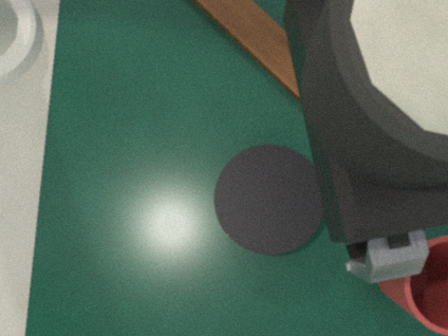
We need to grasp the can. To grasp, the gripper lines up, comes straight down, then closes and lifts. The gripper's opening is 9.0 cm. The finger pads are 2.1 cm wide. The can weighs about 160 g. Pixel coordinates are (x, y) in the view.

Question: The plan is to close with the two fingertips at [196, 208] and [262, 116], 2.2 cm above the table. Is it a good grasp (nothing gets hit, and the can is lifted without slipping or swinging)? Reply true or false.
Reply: false
